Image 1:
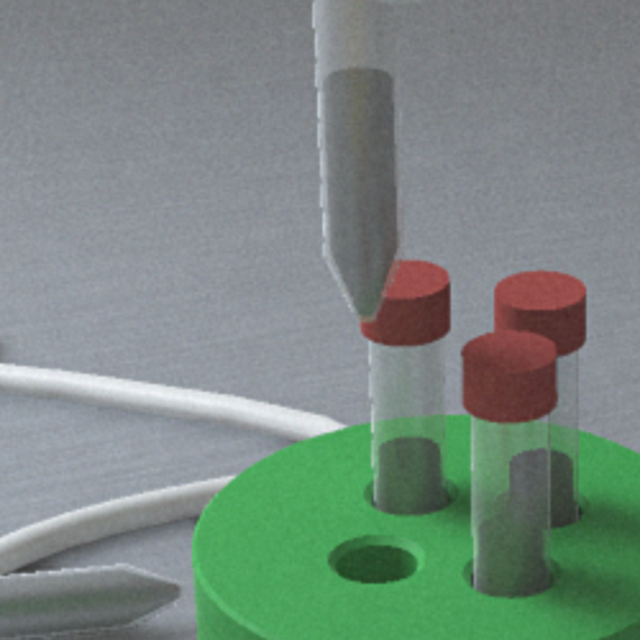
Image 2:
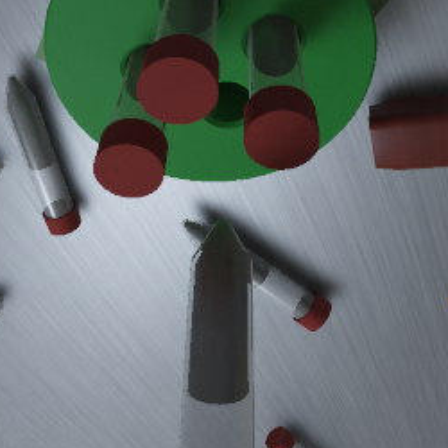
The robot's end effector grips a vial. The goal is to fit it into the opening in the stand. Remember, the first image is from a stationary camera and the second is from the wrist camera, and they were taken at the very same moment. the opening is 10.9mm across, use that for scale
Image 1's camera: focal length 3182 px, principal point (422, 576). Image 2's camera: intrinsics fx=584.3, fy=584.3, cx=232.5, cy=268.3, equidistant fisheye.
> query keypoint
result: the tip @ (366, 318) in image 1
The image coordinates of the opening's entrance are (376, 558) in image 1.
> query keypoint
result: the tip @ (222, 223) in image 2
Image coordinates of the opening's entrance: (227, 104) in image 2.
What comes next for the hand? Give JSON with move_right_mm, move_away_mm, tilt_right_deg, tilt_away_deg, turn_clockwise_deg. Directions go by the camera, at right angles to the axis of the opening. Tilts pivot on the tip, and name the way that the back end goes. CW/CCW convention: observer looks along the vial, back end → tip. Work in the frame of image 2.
{"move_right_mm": 0.2, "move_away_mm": -0.1, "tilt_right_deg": 0, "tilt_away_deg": 0, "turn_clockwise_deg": 0}
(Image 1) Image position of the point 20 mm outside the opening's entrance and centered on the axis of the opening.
(371, 424)
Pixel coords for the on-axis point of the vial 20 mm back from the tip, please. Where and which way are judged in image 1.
(361, 171)
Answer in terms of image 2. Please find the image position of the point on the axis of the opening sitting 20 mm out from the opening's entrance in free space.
(225, 165)
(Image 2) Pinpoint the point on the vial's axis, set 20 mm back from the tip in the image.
(220, 320)
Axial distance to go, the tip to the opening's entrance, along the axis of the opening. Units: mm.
35.0 mm
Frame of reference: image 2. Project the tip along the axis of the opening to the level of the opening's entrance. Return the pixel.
(226, 105)
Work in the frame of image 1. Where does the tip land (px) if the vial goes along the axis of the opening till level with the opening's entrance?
(375, 558)
